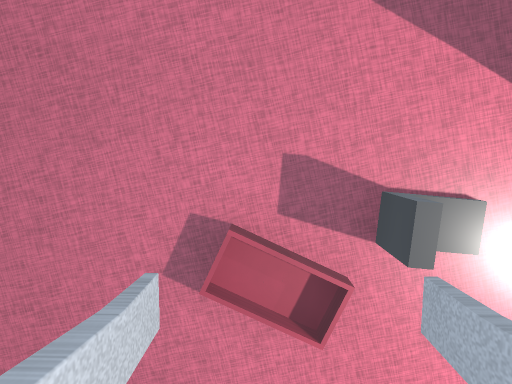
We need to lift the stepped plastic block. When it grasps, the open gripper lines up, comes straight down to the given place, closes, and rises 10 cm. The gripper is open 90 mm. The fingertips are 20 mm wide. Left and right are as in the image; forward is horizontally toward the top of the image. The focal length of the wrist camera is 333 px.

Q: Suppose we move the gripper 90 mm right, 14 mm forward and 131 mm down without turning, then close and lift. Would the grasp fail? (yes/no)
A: no

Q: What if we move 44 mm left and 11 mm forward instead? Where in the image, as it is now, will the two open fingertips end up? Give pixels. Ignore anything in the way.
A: [31, 269] and [294, 273]

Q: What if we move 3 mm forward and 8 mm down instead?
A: [165, 284] and [412, 287]

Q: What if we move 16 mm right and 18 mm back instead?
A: [205, 351] and [465, 355]

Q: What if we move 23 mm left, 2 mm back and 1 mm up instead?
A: [91, 307] and [354, 311]
